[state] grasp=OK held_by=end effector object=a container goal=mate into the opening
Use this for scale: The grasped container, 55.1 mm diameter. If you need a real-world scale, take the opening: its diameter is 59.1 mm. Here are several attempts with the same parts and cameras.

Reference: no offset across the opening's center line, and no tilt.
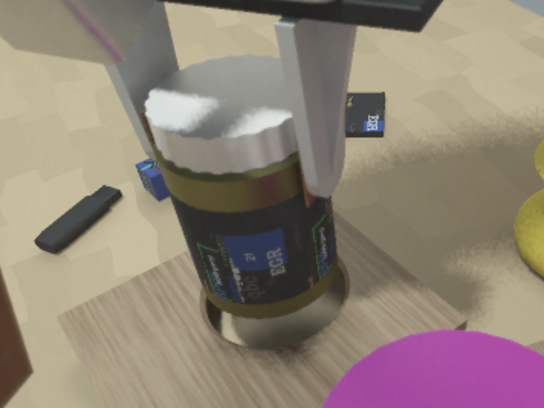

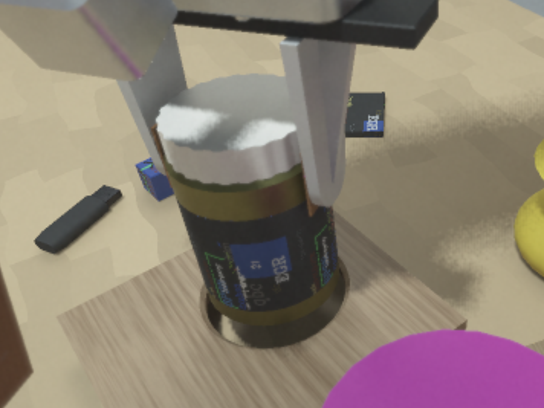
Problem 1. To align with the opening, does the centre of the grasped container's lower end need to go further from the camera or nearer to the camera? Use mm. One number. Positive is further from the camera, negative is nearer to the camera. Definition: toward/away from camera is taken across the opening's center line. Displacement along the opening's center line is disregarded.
-3
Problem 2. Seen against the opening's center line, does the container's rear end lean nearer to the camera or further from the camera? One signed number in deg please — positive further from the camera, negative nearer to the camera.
2

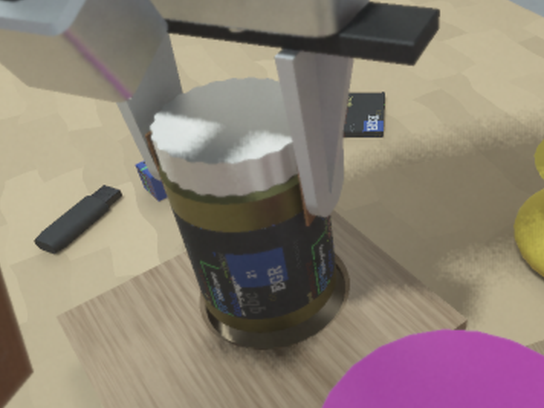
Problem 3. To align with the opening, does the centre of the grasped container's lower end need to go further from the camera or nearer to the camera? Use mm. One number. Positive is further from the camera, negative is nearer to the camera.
-1
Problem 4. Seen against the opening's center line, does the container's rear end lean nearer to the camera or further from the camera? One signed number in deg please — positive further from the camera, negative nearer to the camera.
0

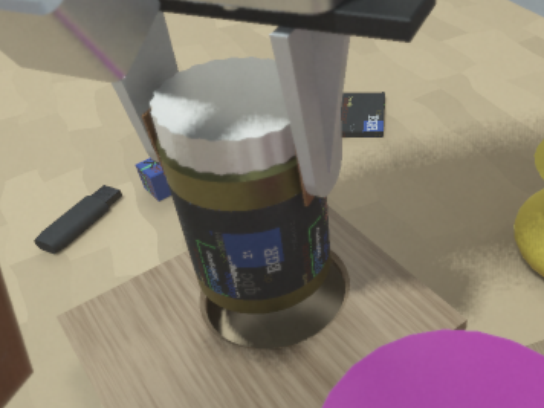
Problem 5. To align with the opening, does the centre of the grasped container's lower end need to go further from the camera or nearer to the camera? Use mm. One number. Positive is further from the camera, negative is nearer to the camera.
-6
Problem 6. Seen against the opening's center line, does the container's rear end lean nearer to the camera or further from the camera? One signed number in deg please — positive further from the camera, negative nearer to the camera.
-1

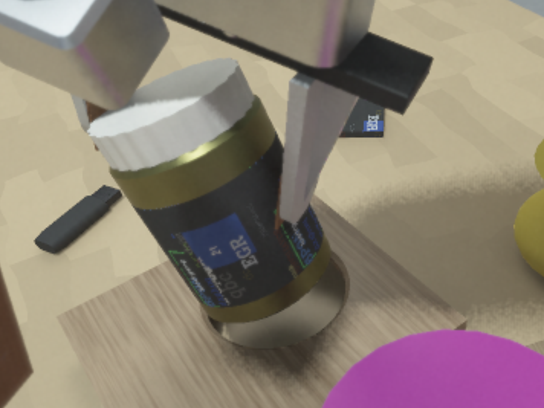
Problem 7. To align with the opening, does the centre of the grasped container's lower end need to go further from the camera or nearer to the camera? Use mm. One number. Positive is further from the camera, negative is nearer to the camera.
5
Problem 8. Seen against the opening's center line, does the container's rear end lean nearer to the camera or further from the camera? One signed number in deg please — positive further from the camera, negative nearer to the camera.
12
